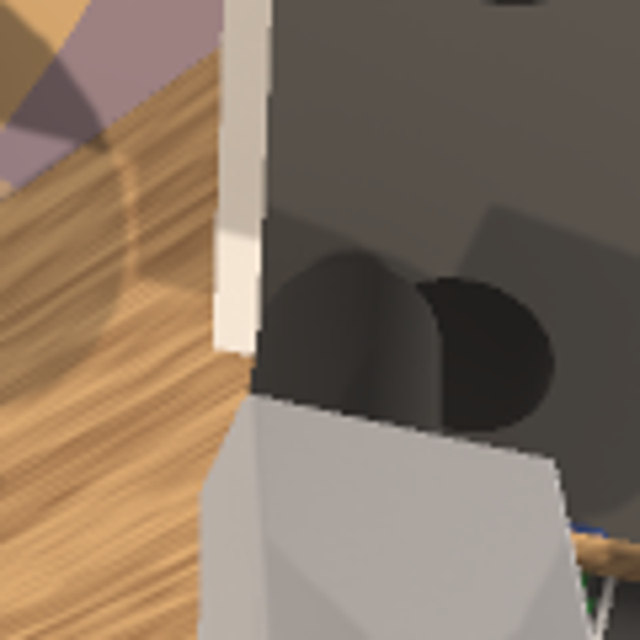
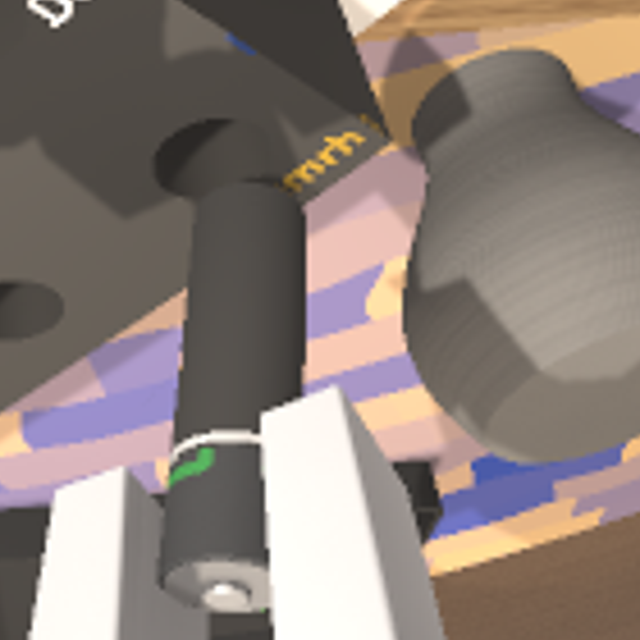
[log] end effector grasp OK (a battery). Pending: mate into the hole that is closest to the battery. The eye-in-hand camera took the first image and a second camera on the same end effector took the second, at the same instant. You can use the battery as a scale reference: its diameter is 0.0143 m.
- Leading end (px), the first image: (348, 339)
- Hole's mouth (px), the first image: (461, 357)
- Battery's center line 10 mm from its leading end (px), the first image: (343, 403)
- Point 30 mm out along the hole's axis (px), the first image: (369, 601)
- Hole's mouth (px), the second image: (213, 160)
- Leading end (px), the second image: (250, 218)
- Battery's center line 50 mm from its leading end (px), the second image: (226, 588)
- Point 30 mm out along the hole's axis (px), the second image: (261, 369)
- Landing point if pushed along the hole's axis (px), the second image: (244, 195)
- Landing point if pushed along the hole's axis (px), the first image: (360, 313)
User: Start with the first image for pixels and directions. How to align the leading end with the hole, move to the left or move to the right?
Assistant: Right
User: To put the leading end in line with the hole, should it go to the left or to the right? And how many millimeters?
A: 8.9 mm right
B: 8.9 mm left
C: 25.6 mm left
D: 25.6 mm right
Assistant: A
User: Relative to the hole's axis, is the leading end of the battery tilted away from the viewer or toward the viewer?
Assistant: Away
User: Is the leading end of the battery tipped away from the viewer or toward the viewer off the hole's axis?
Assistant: Away
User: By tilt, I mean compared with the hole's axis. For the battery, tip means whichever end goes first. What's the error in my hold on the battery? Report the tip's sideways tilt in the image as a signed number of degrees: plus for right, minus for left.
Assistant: -9.7°
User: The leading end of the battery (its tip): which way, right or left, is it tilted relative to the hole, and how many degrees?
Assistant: Left, 9.7°
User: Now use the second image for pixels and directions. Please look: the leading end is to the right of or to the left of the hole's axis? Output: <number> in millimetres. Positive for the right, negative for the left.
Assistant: 2.8
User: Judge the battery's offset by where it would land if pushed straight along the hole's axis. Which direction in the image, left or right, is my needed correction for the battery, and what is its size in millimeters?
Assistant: Left, 2.8 mm
